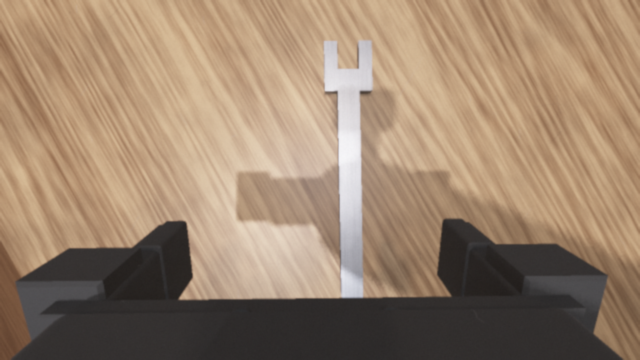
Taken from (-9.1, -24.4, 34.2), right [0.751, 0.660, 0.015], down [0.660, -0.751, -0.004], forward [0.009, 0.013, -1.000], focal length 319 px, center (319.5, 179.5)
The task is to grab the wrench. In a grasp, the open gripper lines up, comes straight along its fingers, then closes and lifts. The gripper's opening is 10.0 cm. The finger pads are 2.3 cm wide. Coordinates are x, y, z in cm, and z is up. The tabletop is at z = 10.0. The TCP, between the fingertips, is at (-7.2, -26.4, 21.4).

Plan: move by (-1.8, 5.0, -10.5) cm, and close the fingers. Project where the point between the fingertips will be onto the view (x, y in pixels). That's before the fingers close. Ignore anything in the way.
(341, 150)

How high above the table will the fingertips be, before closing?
0.9 cm

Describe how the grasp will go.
It's held firmly, and lifts cleanly.
